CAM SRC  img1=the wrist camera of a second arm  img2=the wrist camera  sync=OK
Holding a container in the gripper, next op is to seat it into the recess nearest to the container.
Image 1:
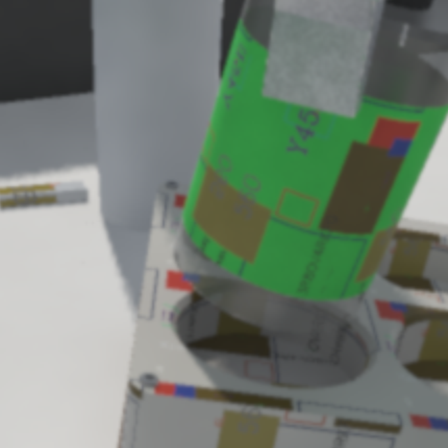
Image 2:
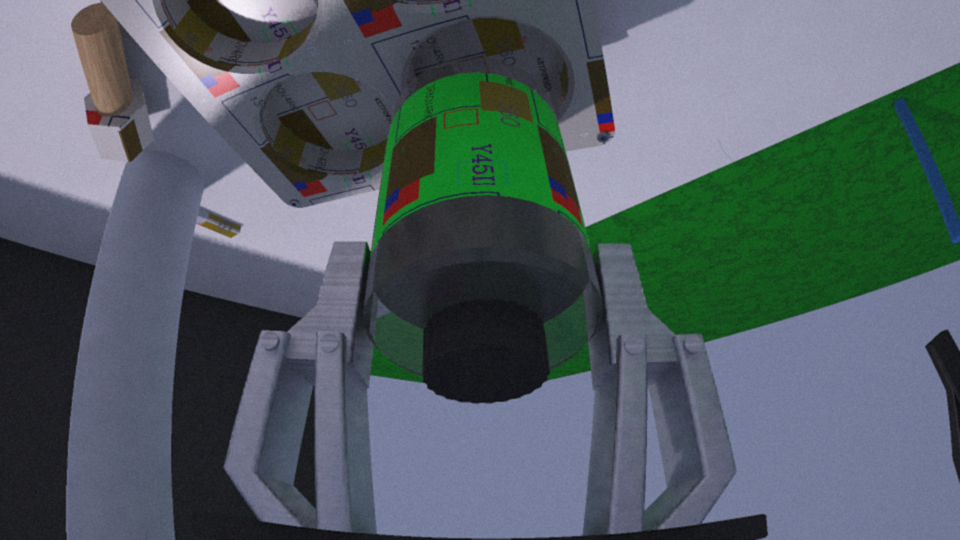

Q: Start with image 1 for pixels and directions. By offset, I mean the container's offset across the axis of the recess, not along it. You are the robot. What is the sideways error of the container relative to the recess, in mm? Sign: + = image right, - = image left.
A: -5.7 mm
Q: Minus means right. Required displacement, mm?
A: -5.7 mm
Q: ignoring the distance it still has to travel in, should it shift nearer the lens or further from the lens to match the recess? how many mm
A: nearer the lens, 6.2 mm
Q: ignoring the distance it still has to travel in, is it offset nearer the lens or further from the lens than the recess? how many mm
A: further from the lens, 6.2 mm
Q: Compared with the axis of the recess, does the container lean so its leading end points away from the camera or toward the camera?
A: away
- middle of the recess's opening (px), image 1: (274, 331)
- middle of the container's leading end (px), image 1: (266, 278)
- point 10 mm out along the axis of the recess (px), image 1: (280, 302)
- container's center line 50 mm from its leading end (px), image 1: (323, 124)
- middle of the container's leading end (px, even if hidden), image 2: (473, 127)
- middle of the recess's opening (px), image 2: (487, 89)
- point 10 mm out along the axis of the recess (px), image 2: (488, 106)
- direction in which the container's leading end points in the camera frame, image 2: [-0.04, -0.77, 0.63]
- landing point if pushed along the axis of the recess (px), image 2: (474, 102)
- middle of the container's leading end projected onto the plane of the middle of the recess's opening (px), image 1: (258, 318)
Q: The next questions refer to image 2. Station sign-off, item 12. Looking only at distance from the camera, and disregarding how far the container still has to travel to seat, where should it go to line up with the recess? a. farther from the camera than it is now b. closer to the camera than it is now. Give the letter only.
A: b
